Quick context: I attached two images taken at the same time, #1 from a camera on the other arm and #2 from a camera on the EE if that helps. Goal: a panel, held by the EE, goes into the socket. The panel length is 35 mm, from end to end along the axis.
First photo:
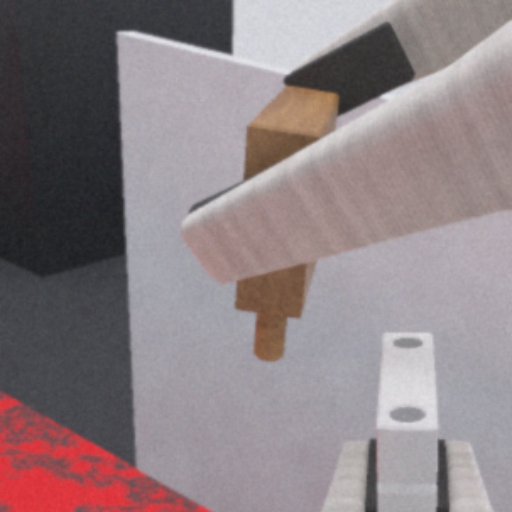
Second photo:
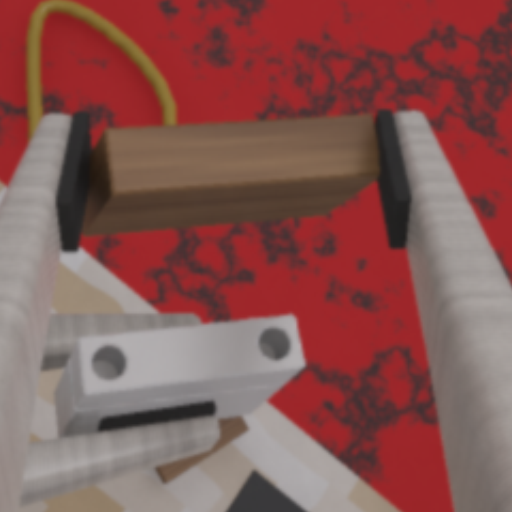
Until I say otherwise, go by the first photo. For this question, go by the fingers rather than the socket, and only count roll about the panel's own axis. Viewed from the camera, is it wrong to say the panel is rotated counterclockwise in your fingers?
No

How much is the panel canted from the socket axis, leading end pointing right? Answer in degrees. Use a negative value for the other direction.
-9

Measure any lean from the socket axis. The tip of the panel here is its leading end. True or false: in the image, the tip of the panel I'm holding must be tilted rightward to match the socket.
True

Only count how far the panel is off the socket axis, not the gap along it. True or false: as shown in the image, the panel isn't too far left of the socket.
False

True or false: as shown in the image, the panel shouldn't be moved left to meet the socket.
True

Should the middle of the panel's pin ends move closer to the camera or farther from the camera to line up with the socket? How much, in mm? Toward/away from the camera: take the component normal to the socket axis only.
closer, 2.5 mm

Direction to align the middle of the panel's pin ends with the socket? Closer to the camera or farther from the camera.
closer
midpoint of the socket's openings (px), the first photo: (407, 374)
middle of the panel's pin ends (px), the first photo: (279, 322)
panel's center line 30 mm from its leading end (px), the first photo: (297, 138)
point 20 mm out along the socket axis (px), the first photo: (408, 261)
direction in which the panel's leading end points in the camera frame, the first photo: [-0.14, 0.87, 0.47]
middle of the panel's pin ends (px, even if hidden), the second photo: (190, 212)
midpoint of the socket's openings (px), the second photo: (194, 352)
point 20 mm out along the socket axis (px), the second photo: (223, 314)
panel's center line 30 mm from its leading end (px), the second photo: (240, 161)
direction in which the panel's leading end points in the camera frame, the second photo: [-0.29, 0.36, 0.89]
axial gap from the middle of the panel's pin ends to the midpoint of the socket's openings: 9.2 mm
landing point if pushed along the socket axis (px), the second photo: (178, 232)
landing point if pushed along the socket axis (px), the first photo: (283, 372)

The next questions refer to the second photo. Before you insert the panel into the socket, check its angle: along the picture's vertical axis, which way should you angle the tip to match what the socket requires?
Down

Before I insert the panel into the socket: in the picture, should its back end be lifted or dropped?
Lifted
